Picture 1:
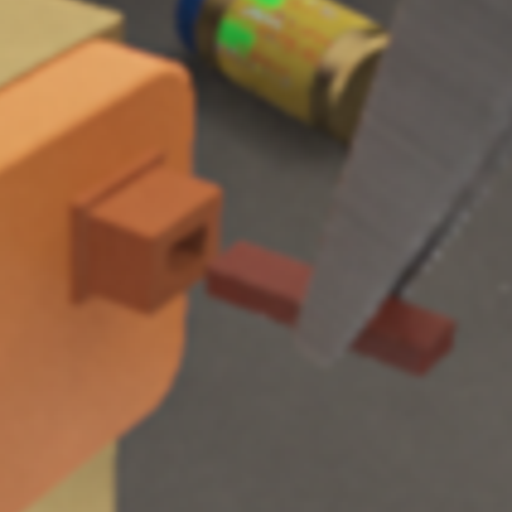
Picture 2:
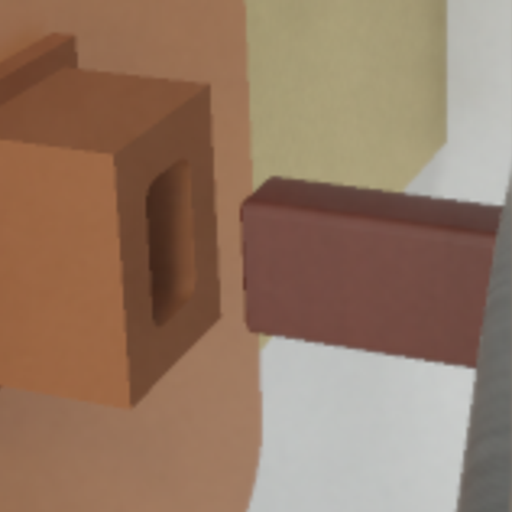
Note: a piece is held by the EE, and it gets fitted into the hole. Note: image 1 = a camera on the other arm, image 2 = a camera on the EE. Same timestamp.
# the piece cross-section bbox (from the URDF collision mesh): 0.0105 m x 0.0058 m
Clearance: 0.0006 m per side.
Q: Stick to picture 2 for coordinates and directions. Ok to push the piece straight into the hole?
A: Yes. It's lined up and straight, so guide it straight in.
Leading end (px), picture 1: (222, 267)
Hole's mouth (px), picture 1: (186, 252)
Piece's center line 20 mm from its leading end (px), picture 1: (330, 308)
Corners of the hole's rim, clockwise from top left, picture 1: (166, 248), (207, 219), (205, 256), (164, 286)
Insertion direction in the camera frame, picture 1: [-0.80, -0.34, 0.50]
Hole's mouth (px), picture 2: (171, 242)
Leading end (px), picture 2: (257, 253)
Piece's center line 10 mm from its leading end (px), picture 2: (386, 272)
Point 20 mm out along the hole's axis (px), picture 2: (427, 280)
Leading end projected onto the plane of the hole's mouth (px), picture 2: (172, 240)
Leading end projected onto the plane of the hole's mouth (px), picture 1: (186, 253)
